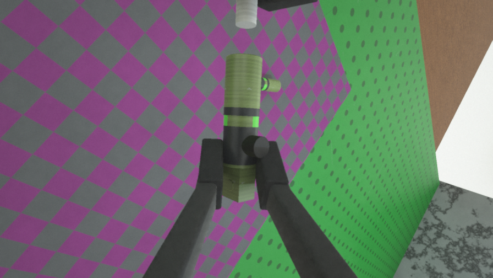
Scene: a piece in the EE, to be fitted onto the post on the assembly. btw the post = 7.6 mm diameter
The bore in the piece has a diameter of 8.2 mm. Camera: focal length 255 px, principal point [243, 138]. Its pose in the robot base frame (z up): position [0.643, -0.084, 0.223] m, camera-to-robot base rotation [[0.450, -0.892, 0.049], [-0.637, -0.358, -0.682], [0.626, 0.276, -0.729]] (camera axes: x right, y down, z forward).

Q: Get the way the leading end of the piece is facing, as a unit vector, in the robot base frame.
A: [0.91, 0.38, -0.18]
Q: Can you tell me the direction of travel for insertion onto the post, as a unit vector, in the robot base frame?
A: [0.91, 0.38, -0.18]
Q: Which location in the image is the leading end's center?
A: [244, 57]
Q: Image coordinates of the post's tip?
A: [245, 25]
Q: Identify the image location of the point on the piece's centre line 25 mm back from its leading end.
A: [240, 125]
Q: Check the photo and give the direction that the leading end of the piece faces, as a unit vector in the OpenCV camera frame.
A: [0.05, -1.00, -0.09]
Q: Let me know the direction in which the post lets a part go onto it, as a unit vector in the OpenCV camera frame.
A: [0.05, -1.00, -0.09]
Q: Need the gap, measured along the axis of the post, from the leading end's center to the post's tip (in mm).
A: 11.6
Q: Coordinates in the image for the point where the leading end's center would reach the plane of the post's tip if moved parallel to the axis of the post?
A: [245, 25]
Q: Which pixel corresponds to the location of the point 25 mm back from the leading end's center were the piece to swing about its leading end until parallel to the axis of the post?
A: [240, 125]
